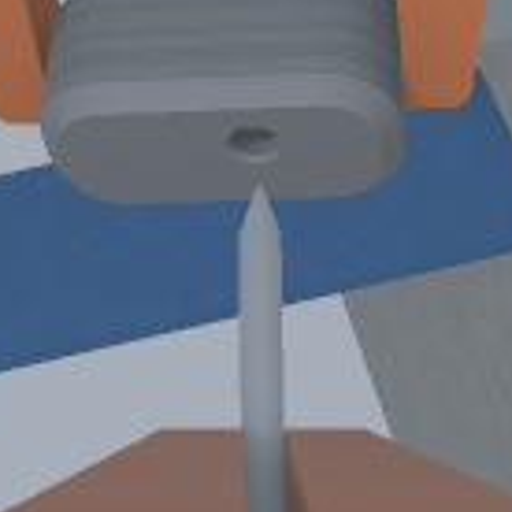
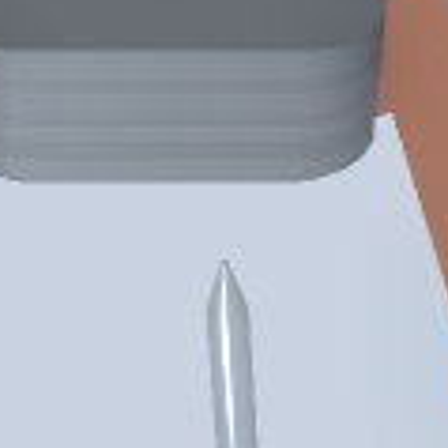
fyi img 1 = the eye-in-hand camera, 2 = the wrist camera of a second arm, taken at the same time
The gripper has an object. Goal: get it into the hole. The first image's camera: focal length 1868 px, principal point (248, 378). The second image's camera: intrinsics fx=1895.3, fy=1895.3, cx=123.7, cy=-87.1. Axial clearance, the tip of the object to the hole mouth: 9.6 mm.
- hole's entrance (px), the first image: (253, 145)
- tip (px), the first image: (259, 187)
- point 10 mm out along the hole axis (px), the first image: (246, 223)
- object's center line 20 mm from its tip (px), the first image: (261, 356)
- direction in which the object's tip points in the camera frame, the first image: [-0.01, -0.84, 0.55]
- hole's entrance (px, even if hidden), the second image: (201, 139)
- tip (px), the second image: (224, 261)
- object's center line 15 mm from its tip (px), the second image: (232, 382)
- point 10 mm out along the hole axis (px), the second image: (199, 223)
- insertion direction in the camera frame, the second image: [0.00, -0.84, -0.54]
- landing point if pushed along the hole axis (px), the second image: (227, 179)
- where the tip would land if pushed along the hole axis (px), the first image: (265, 110)

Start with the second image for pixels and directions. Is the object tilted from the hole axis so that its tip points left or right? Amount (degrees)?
5° left

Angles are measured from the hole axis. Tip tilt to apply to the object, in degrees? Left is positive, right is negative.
-5°

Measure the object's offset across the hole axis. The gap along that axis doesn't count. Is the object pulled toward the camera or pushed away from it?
pulled

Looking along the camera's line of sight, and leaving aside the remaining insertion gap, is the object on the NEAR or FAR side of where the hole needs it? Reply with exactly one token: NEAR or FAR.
NEAR

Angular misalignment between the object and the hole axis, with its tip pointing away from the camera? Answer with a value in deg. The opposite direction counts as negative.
1

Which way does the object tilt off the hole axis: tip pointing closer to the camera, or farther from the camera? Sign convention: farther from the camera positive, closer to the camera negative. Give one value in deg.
1
